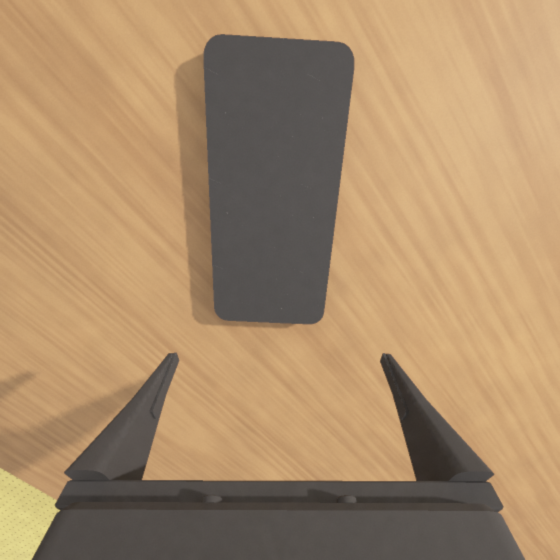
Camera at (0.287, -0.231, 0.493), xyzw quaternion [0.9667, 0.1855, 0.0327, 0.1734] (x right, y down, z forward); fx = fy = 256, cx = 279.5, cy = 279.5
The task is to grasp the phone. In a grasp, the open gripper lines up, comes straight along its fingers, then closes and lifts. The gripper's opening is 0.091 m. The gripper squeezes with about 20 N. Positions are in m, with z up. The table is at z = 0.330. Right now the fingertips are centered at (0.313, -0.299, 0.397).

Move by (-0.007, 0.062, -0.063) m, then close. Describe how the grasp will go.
A finger hits the phone on the way in.

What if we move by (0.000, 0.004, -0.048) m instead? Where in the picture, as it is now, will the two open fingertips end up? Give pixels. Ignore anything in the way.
(209, 302) and (355, 302)

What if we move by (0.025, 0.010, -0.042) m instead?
(248, 311) and (399, 312)
